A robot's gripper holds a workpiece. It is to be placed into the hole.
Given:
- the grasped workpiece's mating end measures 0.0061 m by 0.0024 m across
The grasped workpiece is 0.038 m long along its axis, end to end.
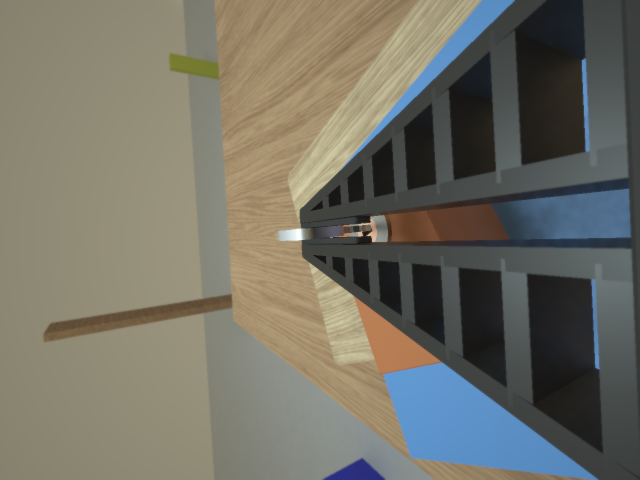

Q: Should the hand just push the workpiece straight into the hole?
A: Not yet. Swing the workpiece's rear end 6° farther from the camera, pivoting on its leading end. Turn it 25° counterclockwise, as seen from its rear end. Shift the workpiece 1.6 mm down in the image and 4.1 mm farther from the camera. Then guide it straight in.
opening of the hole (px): (367, 231)
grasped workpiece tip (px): (369, 227)
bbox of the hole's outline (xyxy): [361, 225, 372, 237]
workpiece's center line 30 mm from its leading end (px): (308, 233)
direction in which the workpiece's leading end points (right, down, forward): [0.78, -0.09, 0.62]
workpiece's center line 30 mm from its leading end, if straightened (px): (303, 232)
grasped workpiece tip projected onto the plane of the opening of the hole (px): (373, 227)
